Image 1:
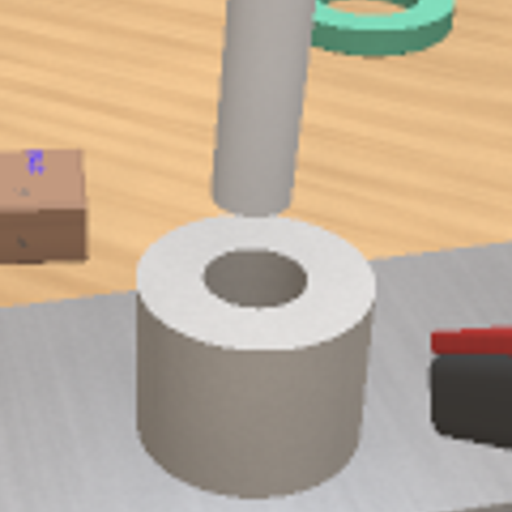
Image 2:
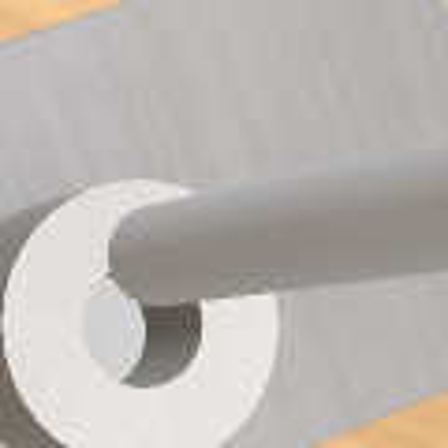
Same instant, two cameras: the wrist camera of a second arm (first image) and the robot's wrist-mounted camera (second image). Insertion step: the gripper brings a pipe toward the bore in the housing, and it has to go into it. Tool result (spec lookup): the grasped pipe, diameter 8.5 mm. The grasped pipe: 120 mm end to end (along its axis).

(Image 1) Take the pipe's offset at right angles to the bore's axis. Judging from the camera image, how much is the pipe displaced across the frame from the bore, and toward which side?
0.8 mm toward the left

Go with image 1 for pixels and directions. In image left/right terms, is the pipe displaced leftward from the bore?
Yes

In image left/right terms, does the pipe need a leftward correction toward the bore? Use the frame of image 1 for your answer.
No

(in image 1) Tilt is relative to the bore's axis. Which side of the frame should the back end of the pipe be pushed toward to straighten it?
Left

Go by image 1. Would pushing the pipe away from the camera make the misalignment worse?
Yes

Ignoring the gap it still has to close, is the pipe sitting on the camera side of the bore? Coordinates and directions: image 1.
No

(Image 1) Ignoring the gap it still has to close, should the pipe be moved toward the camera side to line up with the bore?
Yes
